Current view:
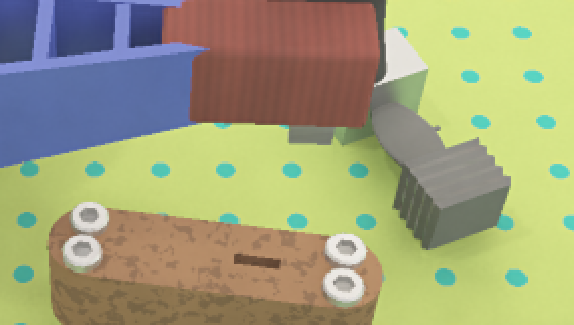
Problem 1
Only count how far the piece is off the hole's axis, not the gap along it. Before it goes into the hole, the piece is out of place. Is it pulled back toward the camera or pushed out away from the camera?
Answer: Pushed out
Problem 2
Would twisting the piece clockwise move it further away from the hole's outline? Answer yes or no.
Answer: No
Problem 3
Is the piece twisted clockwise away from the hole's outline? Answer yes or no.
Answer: No
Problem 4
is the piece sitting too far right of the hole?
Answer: yes
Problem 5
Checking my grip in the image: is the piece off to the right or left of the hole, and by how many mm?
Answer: Right, 4.5 mm
